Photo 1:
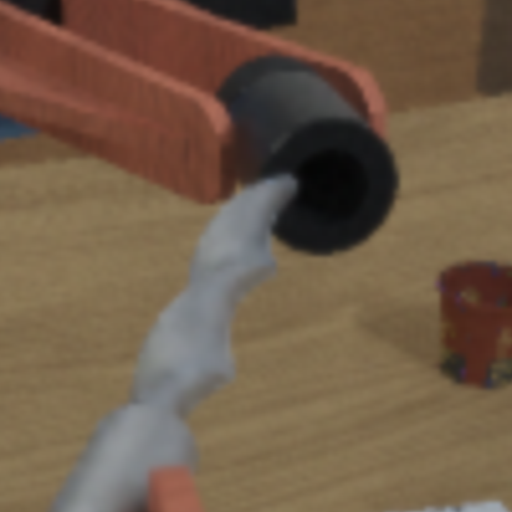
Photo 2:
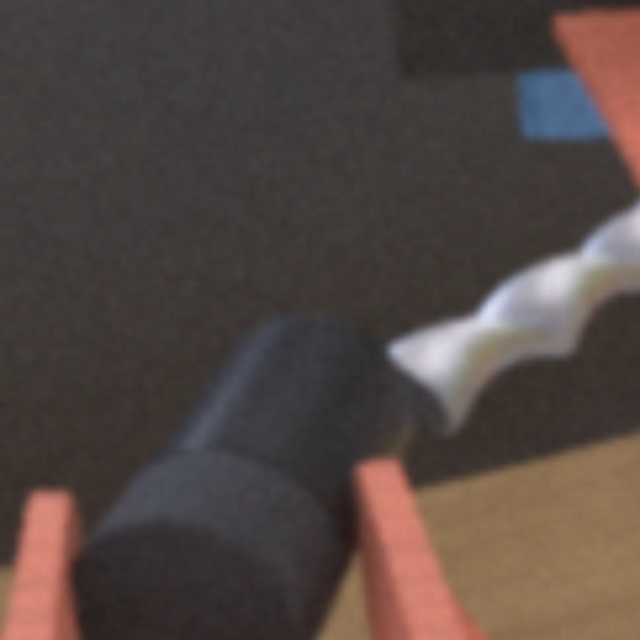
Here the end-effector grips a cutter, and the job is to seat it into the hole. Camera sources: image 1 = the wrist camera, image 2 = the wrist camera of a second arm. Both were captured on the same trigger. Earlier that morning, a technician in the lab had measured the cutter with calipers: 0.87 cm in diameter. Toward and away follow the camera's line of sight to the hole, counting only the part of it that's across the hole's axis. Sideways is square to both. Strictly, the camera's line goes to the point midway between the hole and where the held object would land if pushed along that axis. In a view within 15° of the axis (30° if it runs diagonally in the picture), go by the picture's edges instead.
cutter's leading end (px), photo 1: (264, 200)
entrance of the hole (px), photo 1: (329, 188)
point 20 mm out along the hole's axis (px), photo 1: (373, 244)
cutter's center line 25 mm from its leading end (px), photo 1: (217, 301)
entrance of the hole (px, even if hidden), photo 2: (316, 402)
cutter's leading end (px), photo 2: (412, 396)
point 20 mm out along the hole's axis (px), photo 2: (367, 311)
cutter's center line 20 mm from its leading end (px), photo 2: (525, 326)
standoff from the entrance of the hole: 1.6 mm
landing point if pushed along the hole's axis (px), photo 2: (408, 405)
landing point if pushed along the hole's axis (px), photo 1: (261, 196)

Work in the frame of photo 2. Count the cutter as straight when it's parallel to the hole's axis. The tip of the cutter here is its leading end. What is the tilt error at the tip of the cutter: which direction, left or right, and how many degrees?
Left, 20°

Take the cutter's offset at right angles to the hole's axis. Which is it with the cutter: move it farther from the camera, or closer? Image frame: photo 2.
Move it farther from the camera, 3.4 mm.

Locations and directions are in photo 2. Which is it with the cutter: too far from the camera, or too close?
Too close to the camera, 3.4 mm.

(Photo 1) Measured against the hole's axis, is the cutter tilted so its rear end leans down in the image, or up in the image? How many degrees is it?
down, 6 deg
